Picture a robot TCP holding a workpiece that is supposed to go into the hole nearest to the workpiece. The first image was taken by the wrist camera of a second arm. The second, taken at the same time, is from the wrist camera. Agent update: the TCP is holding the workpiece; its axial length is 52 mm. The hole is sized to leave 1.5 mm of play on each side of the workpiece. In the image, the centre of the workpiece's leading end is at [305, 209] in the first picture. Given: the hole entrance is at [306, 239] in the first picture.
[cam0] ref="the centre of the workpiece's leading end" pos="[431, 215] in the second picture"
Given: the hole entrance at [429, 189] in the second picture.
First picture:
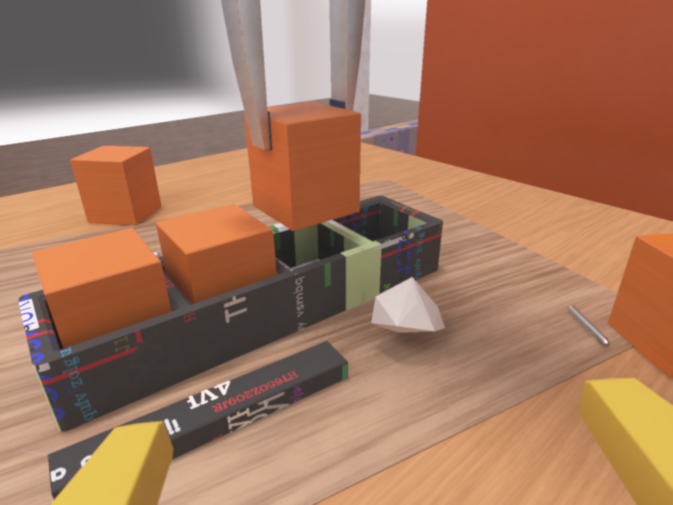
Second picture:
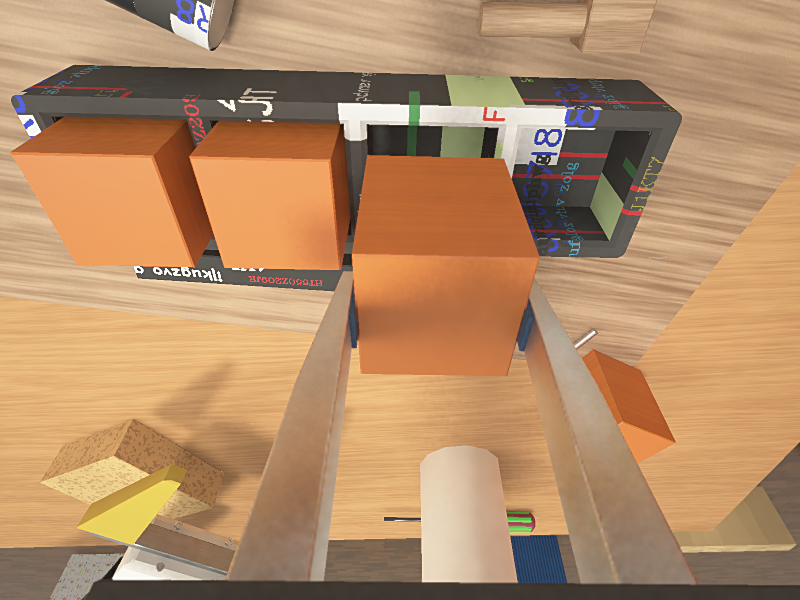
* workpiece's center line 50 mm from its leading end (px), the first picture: [301, 116]
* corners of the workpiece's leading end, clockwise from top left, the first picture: [254, 206], [315, 191], [358, 212], [293, 231]
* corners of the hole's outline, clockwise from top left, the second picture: [366, 126], [499, 129], [481, 240], [370, 238]
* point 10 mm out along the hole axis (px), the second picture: [430, 202]
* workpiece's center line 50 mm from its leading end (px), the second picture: [439, 317]
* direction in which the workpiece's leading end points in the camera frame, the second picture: [0.00, -0.67, 0.74]
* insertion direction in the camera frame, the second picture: [0.00, -0.67, 0.74]
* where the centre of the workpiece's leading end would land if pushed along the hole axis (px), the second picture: [429, 189]
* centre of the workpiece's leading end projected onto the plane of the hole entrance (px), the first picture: [306, 239]

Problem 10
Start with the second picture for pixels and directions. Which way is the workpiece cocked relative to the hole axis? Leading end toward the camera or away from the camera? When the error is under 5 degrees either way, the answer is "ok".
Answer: ok
